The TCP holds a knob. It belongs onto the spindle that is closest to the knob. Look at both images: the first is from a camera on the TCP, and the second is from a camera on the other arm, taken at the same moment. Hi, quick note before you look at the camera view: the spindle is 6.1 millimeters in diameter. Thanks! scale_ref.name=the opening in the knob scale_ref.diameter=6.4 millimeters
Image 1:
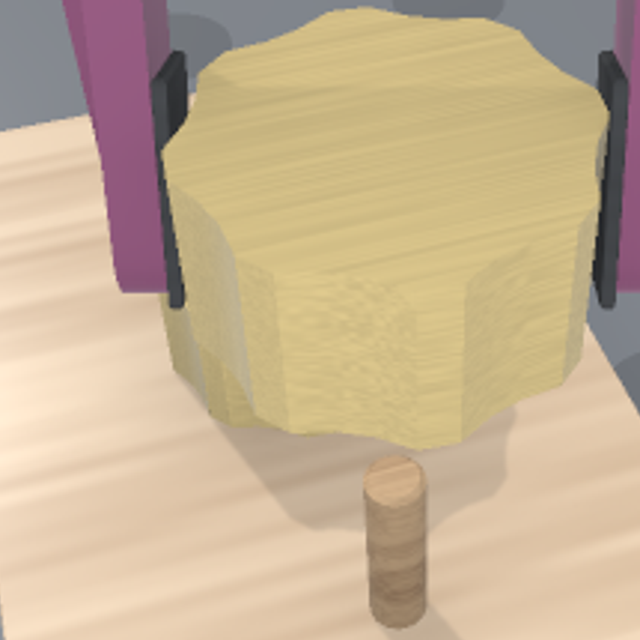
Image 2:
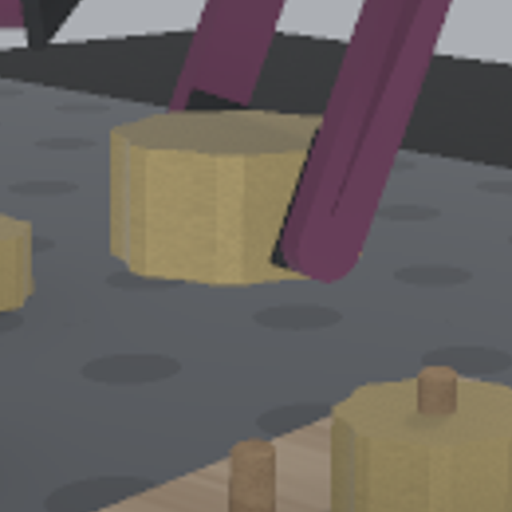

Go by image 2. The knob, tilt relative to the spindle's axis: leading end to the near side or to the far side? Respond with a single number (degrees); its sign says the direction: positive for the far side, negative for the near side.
0
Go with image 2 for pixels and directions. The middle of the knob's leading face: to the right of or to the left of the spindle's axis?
left
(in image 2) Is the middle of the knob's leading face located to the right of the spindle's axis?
no
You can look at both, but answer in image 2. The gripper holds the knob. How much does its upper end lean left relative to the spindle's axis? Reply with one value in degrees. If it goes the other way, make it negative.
0
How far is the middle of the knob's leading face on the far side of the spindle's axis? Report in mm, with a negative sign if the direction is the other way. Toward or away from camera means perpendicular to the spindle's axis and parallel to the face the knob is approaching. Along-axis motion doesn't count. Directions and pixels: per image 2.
-2
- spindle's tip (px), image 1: (394, 476)
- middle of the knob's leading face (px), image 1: (392, 295)
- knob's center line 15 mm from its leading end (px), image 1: (389, 146)
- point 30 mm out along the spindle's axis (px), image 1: (388, 242)
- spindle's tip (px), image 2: (253, 446)
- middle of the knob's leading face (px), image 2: (237, 253)
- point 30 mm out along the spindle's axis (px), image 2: (256, 227)
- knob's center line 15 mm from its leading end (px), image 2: (239, 140)
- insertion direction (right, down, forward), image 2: [-0.05, 0.99, 0.14]
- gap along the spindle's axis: 27 mm
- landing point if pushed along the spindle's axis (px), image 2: (234, 451)
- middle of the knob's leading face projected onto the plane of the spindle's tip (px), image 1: (398, 501)
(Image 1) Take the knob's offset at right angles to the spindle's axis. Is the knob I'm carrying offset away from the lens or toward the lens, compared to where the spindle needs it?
It's offset toward the lens.
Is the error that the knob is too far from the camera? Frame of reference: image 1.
No
